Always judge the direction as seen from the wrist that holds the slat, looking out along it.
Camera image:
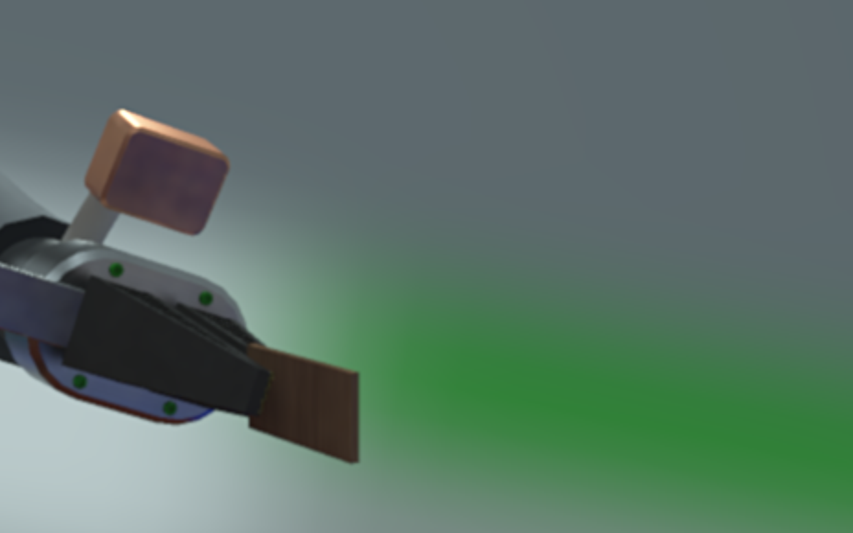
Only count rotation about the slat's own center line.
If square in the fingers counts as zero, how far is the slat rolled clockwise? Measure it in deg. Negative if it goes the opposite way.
+20
